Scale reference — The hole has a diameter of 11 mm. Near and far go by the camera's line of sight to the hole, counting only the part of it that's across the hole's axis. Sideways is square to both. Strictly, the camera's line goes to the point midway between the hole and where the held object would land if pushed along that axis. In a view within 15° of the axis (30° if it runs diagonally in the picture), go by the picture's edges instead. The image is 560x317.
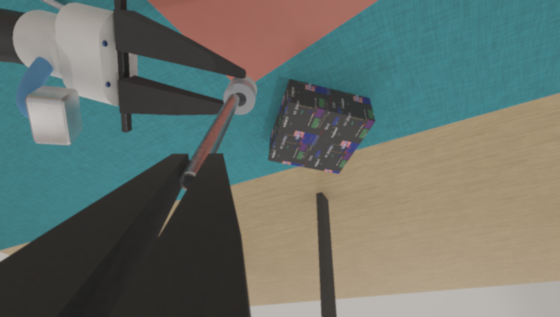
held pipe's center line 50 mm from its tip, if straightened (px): (224, 122)
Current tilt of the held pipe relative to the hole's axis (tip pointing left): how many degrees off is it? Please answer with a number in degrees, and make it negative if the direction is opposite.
-1
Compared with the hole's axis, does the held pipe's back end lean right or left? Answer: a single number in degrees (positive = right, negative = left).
-1
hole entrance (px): (239, 99)
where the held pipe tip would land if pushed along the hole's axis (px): (235, 95)
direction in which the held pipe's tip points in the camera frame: [0.00, -0.45, 0.89]
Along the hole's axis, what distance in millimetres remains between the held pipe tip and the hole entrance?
Can't tell exactly at this size: roughly 6 to 30 mm. A closer look would settle it.
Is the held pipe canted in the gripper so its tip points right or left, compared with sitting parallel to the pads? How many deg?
0°
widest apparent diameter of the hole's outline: 14 px
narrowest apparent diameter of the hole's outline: 13 px
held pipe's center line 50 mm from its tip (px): (222, 122)
